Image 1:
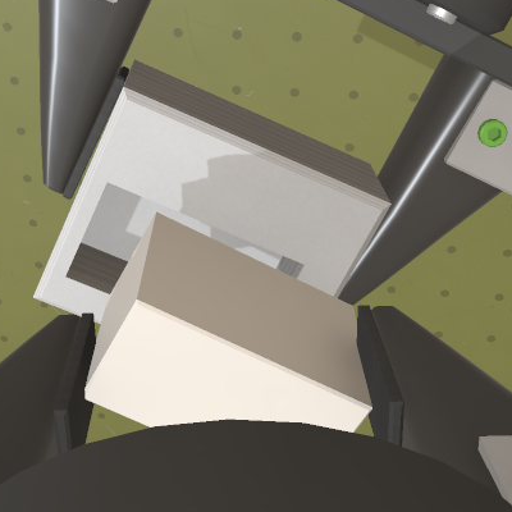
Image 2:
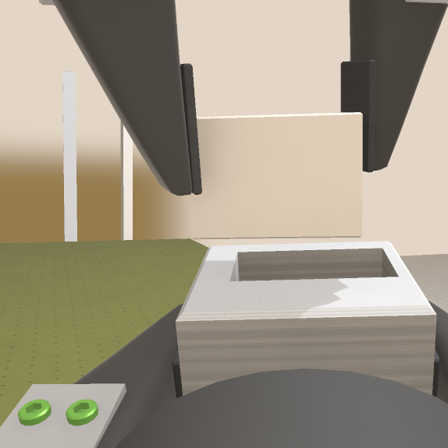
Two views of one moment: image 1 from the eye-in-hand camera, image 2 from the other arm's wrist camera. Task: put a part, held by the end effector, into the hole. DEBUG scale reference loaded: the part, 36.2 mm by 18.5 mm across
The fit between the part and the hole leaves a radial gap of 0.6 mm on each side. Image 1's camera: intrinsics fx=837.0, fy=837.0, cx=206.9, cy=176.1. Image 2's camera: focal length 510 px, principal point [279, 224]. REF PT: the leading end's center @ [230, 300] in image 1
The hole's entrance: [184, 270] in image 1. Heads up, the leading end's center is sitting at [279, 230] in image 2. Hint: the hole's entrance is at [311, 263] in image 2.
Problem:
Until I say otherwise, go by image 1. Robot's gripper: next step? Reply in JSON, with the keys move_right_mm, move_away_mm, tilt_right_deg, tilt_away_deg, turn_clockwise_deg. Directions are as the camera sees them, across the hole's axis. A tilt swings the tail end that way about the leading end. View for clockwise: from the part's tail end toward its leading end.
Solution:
{"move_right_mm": -7.8, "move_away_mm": -0.7, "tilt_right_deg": 2, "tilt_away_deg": -5, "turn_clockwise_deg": -3}

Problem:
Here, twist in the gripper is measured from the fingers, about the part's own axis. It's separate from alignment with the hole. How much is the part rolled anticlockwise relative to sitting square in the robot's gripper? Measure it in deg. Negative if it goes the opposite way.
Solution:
-29

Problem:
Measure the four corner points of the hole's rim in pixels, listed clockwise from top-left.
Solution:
[107, 182], [304, 264], [256, 352], [65, 276]

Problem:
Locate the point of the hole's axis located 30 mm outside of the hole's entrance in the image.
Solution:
[178, 365]

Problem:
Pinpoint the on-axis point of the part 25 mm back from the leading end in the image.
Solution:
[225, 400]

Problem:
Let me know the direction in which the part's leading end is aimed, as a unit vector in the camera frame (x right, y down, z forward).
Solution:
[0.05, -0.42, 0.91]

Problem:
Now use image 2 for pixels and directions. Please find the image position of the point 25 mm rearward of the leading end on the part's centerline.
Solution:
[276, 119]

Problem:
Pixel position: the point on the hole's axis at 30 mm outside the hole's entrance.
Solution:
[309, 137]

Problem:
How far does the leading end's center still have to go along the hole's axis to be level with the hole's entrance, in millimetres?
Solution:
9.3 mm

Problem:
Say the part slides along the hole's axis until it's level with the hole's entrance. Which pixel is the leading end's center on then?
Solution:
[280, 268]

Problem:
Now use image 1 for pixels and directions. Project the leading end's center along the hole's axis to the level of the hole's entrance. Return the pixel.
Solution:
[228, 275]
